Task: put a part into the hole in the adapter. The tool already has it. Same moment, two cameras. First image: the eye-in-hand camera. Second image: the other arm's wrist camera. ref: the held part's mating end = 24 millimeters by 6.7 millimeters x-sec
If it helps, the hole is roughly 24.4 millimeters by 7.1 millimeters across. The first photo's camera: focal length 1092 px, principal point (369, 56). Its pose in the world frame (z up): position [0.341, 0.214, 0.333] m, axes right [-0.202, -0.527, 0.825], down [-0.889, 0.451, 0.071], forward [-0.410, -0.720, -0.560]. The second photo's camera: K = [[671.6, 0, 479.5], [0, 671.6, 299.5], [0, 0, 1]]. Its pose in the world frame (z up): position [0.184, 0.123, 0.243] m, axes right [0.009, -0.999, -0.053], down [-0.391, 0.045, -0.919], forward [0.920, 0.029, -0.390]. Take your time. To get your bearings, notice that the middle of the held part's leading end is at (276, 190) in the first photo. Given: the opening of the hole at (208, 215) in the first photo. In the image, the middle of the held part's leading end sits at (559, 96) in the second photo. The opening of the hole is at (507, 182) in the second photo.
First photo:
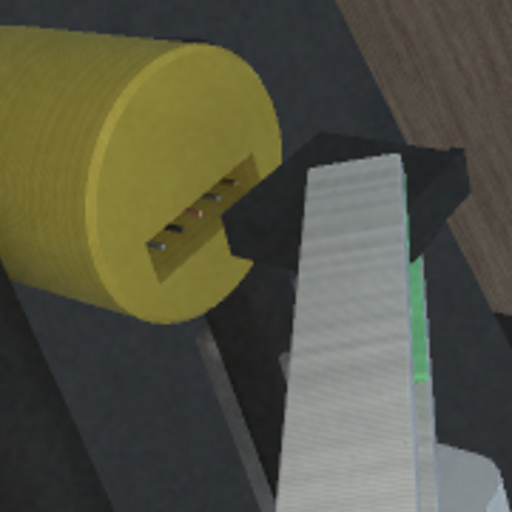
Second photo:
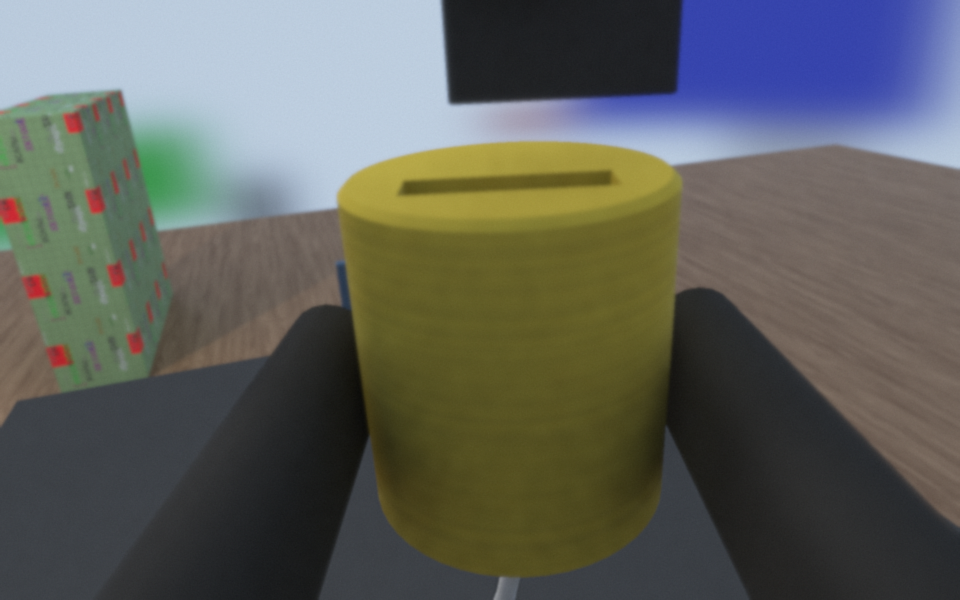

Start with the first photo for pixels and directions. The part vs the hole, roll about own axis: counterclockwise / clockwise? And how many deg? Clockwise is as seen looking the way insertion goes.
clockwise, 1.7°
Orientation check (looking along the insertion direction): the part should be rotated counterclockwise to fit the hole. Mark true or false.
True
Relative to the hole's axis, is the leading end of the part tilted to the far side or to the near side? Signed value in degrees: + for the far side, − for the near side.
0.0
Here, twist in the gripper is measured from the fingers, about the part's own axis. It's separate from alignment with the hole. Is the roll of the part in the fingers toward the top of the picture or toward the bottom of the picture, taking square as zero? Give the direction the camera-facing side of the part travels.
up
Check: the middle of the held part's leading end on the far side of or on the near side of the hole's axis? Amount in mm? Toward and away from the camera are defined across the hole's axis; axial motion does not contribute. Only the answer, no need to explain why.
far side, 3.2 mm
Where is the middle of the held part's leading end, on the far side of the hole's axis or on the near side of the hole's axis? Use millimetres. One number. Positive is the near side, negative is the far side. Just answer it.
-3.2
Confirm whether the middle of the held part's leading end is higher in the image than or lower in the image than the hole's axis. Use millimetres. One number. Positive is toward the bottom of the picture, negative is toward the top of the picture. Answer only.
-5.5
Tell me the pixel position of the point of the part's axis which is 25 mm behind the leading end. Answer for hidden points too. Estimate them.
(422, 218)
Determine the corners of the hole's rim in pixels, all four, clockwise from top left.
(145, 243), (252, 152), (263, 191), (159, 285)
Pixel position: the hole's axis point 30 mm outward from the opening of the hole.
(377, 252)
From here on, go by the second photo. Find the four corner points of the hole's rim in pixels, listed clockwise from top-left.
(403, 180), (611, 170), (622, 184), (396, 196)
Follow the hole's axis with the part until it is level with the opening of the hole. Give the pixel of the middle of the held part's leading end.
(559, 175)
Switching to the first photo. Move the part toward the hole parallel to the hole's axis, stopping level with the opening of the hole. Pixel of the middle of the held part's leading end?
(230, 181)
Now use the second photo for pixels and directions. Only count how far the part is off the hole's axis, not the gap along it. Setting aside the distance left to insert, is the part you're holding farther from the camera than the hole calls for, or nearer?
Farther
